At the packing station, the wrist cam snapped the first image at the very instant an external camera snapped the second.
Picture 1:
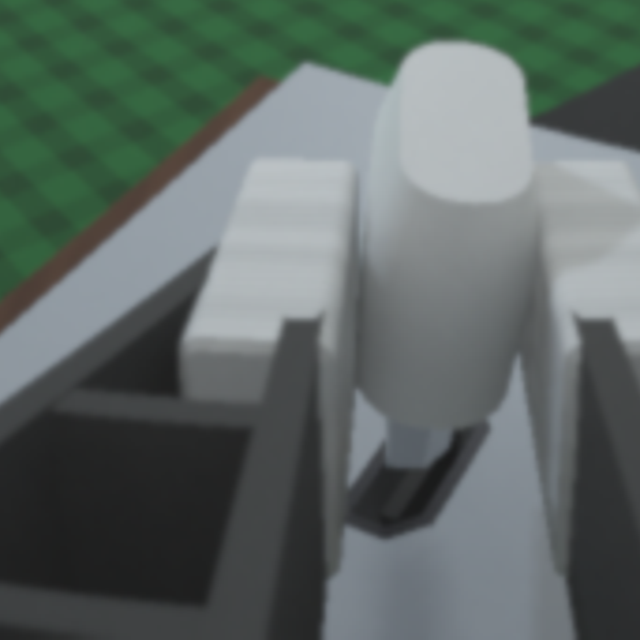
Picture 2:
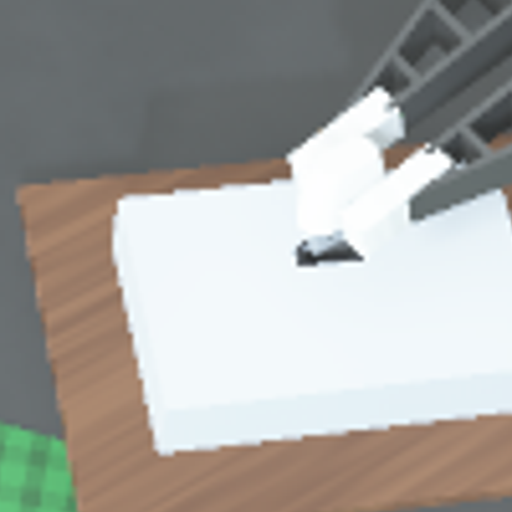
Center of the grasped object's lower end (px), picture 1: (416, 396)
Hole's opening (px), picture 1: (421, 460)
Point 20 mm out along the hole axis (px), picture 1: (422, 279)
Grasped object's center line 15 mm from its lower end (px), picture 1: (440, 260)
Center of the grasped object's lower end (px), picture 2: (332, 236)
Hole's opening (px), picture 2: (329, 250)
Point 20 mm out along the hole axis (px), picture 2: (341, 202)
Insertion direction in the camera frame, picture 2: [-0.05, 0.59, 0.81]
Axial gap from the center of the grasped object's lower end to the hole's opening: 7 mm
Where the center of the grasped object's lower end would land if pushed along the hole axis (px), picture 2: (327, 253)
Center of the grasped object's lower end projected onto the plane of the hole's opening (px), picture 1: (416, 453)
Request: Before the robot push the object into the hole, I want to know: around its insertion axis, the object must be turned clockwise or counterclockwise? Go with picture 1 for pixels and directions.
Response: Clockwise
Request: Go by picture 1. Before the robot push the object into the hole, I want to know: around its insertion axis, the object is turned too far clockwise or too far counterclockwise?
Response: Too far counterclockwise
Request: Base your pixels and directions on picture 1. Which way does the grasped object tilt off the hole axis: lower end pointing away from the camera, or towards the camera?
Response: Away
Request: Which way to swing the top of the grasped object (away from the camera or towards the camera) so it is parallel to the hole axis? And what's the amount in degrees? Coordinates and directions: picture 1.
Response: 3.2 deg away
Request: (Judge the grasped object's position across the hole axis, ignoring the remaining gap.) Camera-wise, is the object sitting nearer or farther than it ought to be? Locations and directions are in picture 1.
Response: farther
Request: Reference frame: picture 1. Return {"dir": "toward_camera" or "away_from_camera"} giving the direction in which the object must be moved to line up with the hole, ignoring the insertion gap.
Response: {"dir": "toward_camera"}
